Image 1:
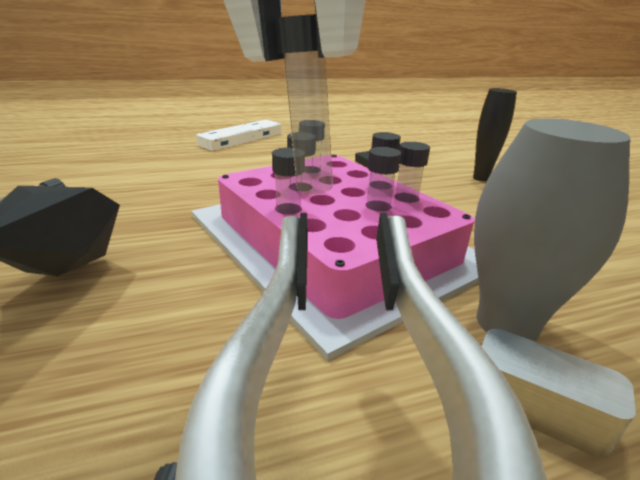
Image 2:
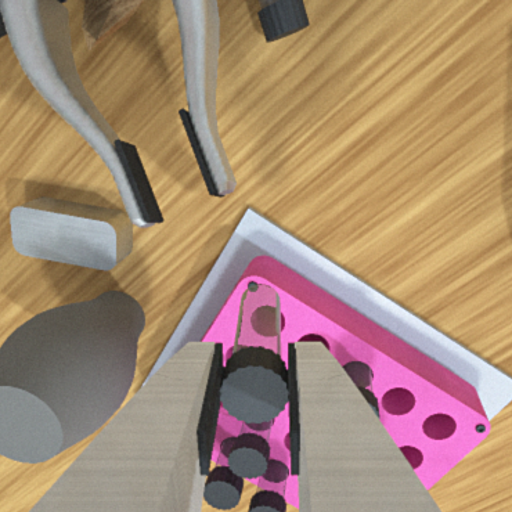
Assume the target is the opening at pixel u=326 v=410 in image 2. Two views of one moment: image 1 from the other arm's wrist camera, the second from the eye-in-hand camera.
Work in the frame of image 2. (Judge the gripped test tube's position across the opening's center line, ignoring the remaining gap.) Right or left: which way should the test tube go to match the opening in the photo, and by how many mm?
Right, 33 mm

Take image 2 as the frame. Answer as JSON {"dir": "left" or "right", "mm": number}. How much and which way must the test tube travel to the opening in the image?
{"dir": "right", "mm": 33}

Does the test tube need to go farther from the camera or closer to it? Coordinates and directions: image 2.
Farther from the camera, by 66 mm.

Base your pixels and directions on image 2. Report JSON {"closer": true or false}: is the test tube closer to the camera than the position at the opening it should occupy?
{"closer": true}

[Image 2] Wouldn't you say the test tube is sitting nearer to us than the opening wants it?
Yes

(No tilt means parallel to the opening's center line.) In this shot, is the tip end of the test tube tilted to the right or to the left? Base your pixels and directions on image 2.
It's tilted to the left.

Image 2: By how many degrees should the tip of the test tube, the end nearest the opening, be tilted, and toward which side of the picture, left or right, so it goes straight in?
7° to the right
